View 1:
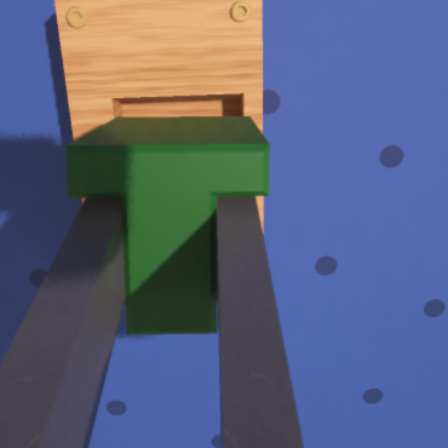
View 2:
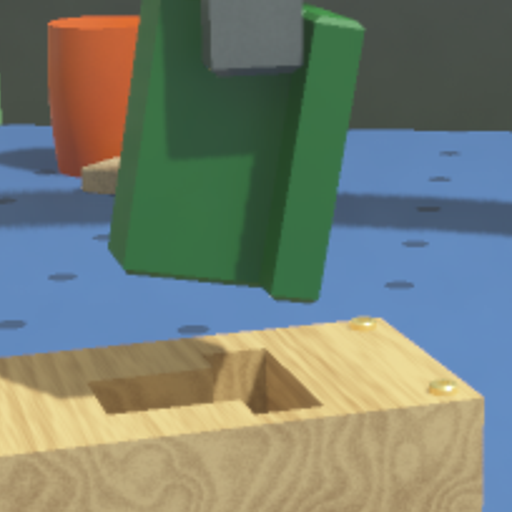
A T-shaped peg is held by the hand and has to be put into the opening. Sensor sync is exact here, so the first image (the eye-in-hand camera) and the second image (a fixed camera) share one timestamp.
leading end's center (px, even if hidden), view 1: (184, 180)
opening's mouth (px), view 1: (181, 157)
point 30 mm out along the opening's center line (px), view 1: (175, 202)
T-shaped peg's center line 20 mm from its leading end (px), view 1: (180, 200)
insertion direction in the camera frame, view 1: [-0.02, -0.35, 0.94]
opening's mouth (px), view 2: (196, 386)
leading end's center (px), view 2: (204, 274)
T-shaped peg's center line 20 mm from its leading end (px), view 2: (222, 161)
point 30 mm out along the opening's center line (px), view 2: (190, 223)
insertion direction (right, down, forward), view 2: [0.01, 0.95, 0.31]
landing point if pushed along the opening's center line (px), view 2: (208, 388)
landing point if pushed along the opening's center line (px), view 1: (188, 151)
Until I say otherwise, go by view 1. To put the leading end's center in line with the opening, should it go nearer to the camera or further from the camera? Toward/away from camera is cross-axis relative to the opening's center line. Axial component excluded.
further
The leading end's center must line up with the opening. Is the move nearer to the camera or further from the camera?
further
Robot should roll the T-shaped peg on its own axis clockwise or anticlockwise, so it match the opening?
anticlockwise
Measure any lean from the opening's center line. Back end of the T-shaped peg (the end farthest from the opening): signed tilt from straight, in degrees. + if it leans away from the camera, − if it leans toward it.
-10.6°
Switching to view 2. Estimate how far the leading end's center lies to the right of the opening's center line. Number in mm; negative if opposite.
+2.2
